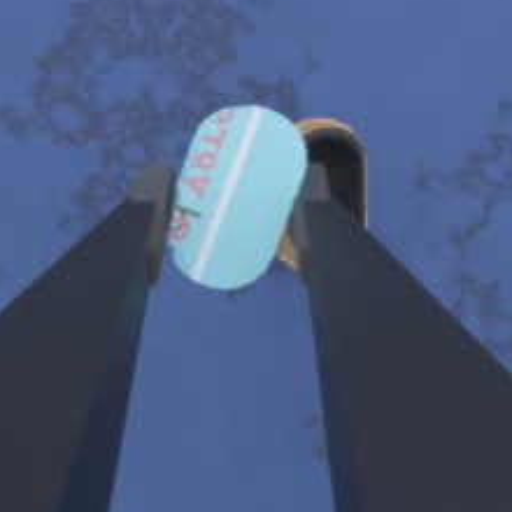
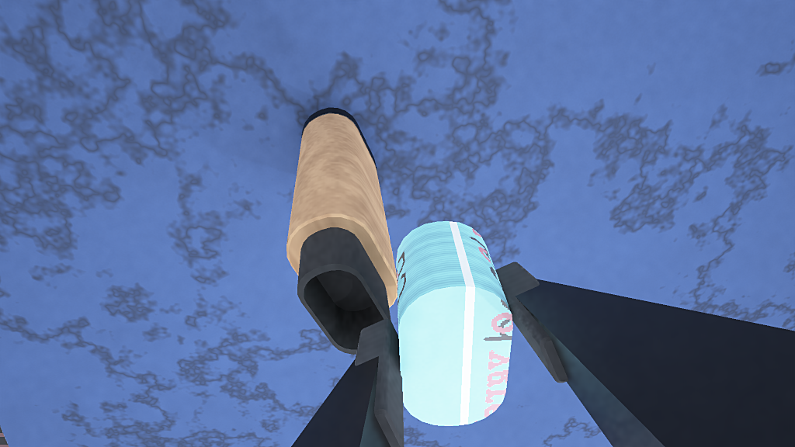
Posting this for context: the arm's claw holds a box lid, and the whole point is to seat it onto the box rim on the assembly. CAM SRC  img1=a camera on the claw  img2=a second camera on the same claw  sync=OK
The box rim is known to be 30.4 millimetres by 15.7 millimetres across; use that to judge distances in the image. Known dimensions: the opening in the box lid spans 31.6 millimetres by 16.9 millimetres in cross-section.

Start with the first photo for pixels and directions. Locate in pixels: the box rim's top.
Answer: (330, 195)
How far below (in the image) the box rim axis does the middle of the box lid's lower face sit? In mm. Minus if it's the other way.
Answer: -1.7
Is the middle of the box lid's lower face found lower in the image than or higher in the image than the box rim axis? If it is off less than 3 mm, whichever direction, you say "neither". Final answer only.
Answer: neither
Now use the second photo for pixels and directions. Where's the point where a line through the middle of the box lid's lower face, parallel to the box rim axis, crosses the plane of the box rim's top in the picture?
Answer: (439, 281)
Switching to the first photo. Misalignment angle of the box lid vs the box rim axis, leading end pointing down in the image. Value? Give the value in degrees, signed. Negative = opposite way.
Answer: -6
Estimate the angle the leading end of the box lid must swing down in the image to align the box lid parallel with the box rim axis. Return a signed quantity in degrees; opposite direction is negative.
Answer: 6
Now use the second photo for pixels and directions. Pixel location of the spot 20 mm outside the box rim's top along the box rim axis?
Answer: (350, 381)
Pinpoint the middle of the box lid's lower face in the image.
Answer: (441, 287)
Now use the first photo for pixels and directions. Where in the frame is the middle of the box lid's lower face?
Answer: (225, 187)
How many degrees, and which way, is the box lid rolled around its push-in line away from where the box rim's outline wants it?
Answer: 20° clockwise.
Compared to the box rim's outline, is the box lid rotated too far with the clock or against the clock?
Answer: with
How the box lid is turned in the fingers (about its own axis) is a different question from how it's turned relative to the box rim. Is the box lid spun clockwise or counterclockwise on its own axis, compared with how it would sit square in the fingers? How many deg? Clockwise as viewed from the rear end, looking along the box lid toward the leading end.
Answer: Clockwise, 21°
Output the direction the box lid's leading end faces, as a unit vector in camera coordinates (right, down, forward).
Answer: [-0.14, -0.08, 0.99]
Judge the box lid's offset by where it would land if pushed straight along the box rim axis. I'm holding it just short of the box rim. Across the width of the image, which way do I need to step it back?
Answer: To the right.
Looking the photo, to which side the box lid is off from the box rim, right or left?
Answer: Left
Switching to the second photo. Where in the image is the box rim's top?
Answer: (347, 312)
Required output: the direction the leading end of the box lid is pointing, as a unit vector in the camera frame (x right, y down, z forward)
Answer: [-0.03, -0.48, 0.88]
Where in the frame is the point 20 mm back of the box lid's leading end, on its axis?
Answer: (452, 348)
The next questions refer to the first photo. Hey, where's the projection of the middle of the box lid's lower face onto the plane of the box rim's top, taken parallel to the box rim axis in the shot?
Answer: (225, 187)
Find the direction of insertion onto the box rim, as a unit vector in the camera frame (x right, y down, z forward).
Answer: [-0.07, 0.03, 1.00]
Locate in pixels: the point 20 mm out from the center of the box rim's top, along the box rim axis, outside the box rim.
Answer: (347, 193)
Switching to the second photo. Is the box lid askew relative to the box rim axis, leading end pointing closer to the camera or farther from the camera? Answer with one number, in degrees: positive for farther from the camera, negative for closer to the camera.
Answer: 5
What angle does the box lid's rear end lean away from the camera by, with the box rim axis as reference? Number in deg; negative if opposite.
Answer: -5
